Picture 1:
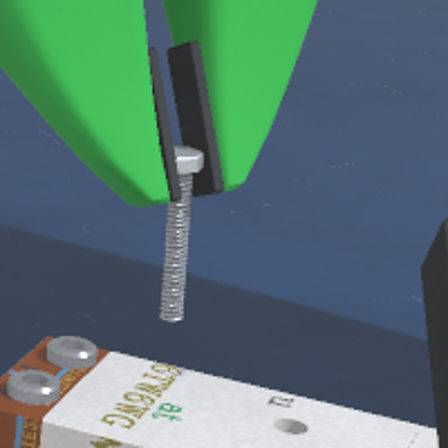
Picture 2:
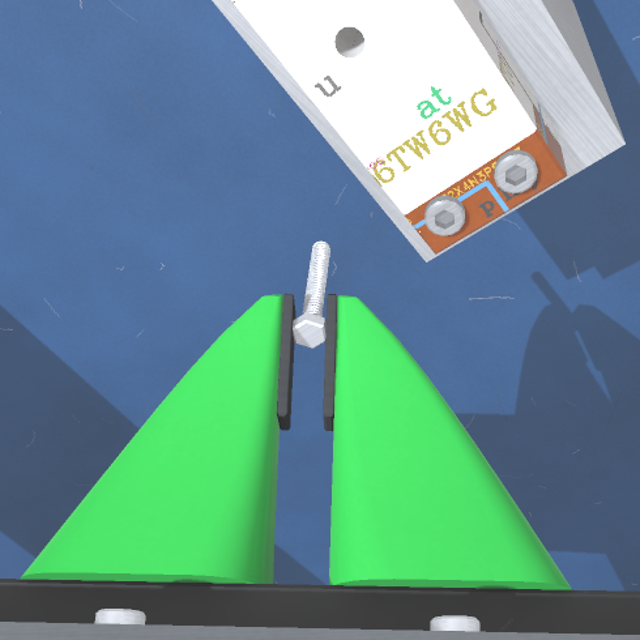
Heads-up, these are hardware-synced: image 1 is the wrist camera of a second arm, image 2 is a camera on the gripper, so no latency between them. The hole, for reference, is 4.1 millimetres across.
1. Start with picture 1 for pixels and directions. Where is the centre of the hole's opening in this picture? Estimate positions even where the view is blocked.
(290, 426)
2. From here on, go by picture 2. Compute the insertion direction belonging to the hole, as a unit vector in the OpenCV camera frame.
[0.11, -0.66, 0.74]
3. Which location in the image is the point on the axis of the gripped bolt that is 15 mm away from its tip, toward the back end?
(313, 304)
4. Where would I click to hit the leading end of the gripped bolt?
(321, 248)
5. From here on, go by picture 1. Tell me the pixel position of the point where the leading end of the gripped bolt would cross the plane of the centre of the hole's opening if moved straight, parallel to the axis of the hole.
(171, 319)
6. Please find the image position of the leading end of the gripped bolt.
(171, 317)
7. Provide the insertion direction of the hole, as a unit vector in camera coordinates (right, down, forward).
[-0.07, 0.90, 0.44]
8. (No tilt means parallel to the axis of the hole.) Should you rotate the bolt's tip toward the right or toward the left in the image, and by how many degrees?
Toward the left, 3°
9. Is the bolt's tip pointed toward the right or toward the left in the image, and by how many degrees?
Toward the right, 3°
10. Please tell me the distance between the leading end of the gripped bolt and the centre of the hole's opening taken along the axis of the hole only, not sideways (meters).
0.000 m
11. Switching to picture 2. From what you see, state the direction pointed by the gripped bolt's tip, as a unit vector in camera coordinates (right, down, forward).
[0.06, -0.69, 0.72]
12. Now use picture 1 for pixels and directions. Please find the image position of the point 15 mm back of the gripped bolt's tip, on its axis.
(179, 207)
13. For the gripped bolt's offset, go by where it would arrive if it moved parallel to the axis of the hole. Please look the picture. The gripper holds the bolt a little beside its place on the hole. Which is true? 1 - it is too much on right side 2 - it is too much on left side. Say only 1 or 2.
2
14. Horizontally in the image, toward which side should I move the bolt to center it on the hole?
The right.
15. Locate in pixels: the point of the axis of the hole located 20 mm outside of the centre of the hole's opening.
(318, 263)
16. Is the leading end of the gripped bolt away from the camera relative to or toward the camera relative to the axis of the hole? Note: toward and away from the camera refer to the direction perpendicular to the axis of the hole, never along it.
away
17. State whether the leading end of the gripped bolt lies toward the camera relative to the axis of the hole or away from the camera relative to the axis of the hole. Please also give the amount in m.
away, 0.028 m
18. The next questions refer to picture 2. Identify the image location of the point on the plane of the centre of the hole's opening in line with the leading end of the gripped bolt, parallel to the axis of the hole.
(321, 247)
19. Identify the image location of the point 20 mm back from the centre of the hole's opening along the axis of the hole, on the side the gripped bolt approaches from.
(331, 99)
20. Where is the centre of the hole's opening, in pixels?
(349, 42)
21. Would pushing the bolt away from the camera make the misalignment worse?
Yes
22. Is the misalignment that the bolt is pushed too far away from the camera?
Yes
